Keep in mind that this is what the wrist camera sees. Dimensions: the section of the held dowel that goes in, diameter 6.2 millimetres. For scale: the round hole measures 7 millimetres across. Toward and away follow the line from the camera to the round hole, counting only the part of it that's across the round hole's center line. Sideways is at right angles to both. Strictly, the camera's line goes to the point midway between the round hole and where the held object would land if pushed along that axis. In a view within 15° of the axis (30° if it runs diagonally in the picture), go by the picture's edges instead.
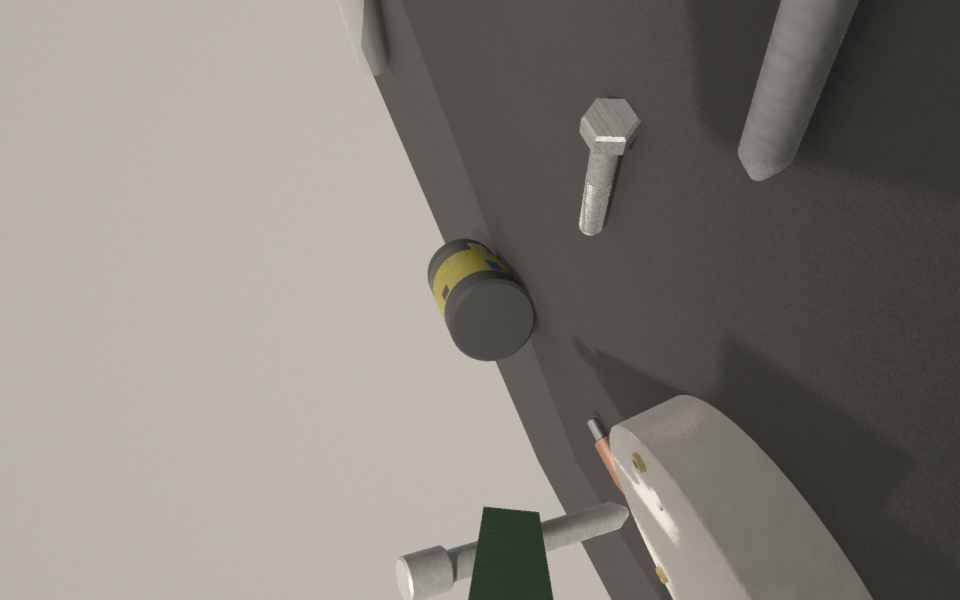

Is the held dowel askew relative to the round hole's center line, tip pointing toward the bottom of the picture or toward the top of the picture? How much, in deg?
6° down

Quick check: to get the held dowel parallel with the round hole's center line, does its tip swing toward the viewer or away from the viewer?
Toward

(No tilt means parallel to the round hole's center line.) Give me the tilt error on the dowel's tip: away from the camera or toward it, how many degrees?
Away from the camera, 29°

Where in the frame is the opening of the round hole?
[654, 497]

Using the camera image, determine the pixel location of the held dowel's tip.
[625, 511]

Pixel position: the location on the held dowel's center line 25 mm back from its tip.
[537, 538]

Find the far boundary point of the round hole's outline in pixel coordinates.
[652, 498]

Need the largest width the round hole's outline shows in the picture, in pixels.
32

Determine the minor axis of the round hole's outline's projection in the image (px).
5

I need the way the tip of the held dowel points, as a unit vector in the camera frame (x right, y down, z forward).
[0.88, -0.07, 0.46]

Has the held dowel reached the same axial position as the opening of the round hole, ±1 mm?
No

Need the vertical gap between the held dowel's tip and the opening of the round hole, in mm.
7.8

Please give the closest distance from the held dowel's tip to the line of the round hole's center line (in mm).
0.1
